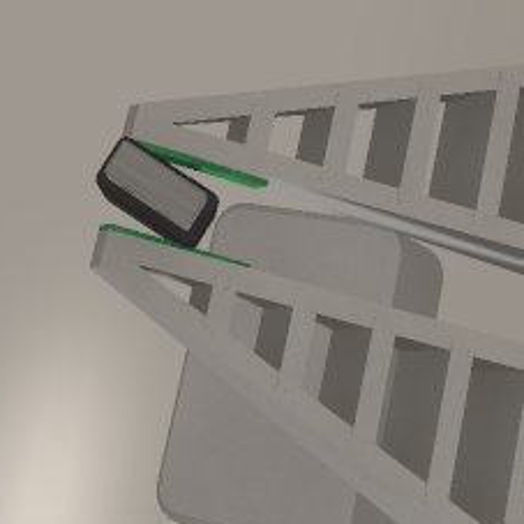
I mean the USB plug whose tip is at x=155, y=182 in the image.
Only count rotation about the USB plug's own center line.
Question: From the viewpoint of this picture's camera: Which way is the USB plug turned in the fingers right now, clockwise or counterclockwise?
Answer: Clockwise
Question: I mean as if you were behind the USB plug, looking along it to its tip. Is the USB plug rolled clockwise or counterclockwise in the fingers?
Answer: Counterclockwise
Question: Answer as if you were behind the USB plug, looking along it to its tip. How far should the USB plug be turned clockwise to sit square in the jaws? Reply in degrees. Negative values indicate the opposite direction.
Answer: +19.5
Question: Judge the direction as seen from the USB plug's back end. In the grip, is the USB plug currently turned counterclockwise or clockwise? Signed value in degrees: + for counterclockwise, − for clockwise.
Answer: +19.5
